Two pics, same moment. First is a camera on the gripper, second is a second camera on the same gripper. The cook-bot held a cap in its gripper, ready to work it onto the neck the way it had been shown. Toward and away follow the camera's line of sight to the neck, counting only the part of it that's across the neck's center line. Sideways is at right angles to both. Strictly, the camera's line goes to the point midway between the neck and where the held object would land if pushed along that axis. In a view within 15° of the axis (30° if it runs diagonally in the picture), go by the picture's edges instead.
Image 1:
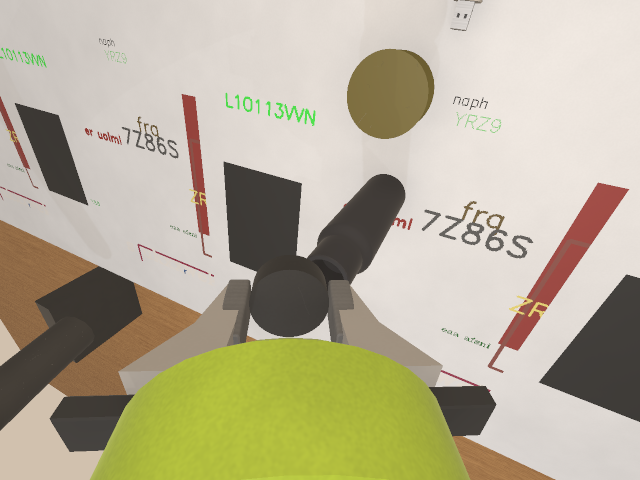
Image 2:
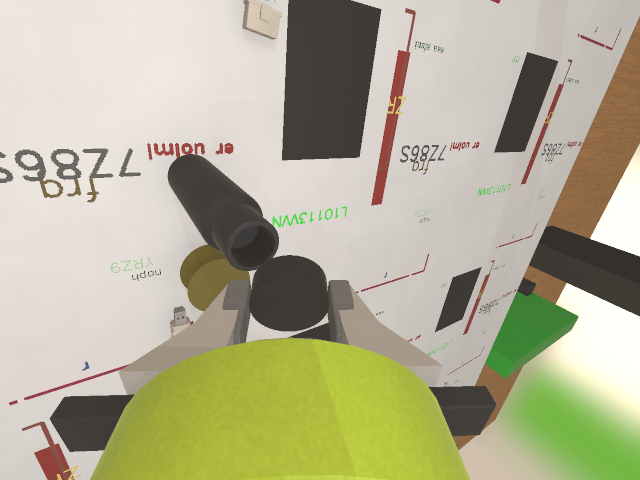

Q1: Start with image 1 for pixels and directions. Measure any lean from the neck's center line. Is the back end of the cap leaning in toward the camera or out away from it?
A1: toward
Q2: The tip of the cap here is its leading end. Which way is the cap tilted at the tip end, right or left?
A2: Left
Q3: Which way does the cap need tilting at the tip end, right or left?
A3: Right
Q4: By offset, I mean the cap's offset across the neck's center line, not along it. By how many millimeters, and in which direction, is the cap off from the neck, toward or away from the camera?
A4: 3.9 mm toward the camera
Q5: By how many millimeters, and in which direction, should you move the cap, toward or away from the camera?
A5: 3.9 mm away from the camera
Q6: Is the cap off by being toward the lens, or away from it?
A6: Toward the lens, 3.9 mm.
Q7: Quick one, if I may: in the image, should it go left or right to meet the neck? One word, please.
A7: right
